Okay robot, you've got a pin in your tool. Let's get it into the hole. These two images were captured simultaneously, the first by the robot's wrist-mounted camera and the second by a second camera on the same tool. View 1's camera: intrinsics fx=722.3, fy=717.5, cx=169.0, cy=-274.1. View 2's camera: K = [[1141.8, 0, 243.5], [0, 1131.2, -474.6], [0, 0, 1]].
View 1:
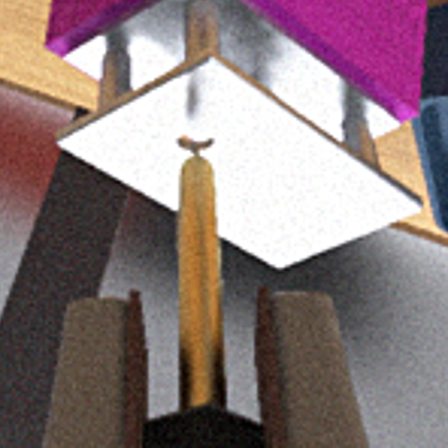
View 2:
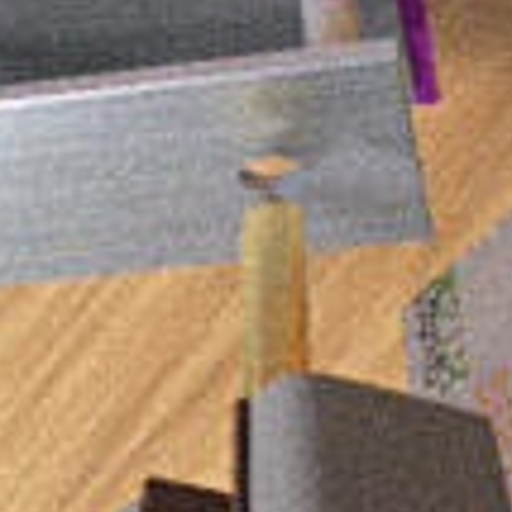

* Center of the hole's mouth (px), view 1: [195, 141]
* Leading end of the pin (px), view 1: [196, 156]
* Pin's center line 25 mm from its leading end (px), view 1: [203, 404]
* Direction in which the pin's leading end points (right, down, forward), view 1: [0.01, -0.53, 0.85]
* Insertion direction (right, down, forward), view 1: [-0.01, -0.51, 0.86]
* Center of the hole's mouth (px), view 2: [272, 175]
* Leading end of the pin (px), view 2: [273, 200]
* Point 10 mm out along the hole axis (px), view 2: [275, 303]
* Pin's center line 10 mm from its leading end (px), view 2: [275, 331]
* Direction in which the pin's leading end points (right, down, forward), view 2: [0.00, -0.49, 0.87]
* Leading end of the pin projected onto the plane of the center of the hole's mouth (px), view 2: [272, 176]
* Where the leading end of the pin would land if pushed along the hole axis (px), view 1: [196, 141]
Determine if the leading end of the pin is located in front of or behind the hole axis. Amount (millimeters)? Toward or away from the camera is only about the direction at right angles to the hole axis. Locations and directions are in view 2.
0 mm
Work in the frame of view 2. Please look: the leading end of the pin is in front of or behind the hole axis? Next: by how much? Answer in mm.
0 mm
